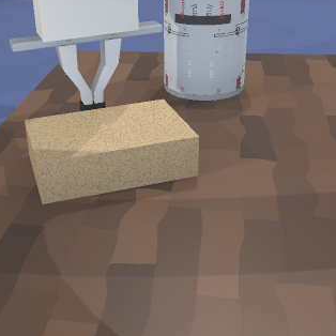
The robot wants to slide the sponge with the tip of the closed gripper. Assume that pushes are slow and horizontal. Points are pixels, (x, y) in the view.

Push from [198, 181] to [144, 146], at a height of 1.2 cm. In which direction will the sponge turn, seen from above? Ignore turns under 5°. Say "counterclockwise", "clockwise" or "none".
counterclockwise
